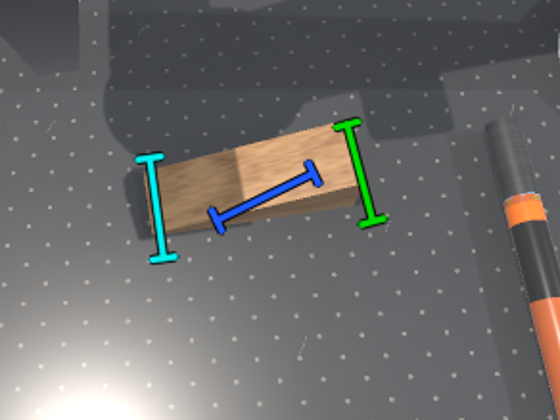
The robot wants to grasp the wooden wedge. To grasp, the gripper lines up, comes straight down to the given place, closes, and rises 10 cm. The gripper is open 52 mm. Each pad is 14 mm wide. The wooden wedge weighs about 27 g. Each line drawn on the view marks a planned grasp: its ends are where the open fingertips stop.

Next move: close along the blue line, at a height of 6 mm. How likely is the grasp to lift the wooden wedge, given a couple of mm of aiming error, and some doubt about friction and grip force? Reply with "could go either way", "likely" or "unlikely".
unlikely
